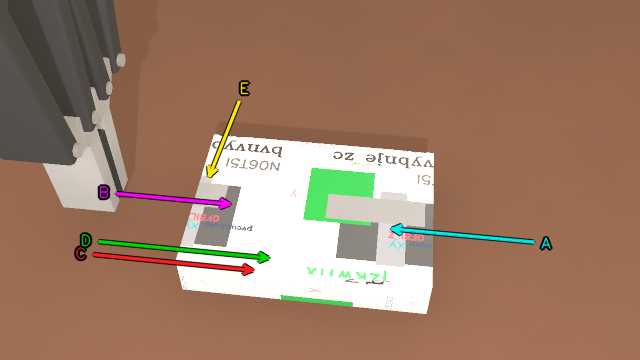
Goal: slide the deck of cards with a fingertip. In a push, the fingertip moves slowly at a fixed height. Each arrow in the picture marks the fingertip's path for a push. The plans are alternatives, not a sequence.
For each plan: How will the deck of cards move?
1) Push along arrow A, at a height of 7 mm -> It slides along with almost no turn.
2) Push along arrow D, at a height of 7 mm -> It slides, and turns counterclockwise by about 10° (seen from above).
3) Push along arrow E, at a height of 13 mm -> It slides, and turns counterclockwise by about 20° (seen from above).
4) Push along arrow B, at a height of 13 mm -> It slides along with almost no turn.
